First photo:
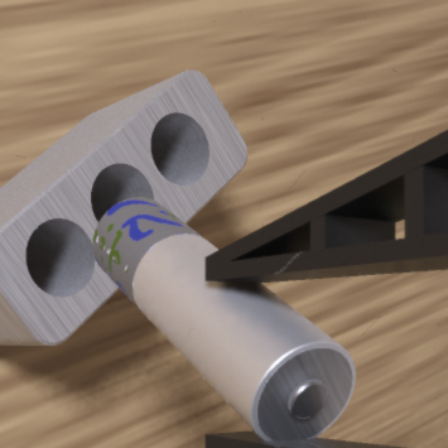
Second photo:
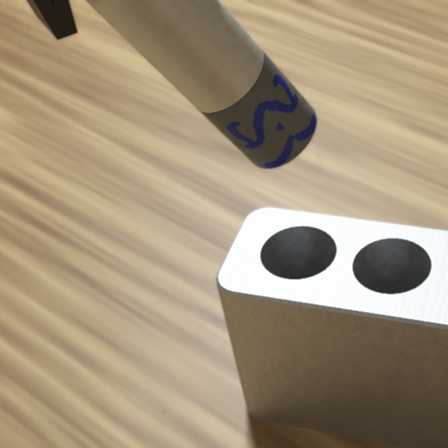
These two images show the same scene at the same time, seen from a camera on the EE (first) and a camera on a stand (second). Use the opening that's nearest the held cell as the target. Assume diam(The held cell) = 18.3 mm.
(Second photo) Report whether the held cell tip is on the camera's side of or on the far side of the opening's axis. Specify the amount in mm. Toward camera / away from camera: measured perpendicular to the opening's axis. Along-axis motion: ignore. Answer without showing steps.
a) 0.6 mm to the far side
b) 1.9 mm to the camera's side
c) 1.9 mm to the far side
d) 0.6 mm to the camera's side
c
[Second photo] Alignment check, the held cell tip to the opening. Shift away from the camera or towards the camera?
towards
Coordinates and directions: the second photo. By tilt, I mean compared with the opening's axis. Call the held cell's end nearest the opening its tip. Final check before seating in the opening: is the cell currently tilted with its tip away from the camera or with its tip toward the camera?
It is tilted with its tip 8° away from the camera.
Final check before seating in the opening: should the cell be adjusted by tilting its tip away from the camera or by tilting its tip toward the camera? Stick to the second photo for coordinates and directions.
It should be adjusted by tilting its tip 8° toward the camera.
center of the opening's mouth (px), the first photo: (61, 257)
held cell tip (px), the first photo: (132, 238)
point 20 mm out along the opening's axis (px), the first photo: (102, 250)
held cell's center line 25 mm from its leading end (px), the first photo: (185, 286)
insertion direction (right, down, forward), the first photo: [-0.51, 0.00, 0.86]
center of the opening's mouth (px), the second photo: (298, 251)
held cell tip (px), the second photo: (282, 135)
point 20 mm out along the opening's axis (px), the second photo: (289, 190)
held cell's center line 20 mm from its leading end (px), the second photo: (230, 80)
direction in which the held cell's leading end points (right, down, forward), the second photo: [0.50, 0.48, 0.72]
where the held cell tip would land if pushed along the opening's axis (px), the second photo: (298, 246)
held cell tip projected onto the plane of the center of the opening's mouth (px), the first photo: (55, 252)
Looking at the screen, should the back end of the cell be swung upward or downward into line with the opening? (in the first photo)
upward
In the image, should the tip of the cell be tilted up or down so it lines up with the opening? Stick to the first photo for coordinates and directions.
down
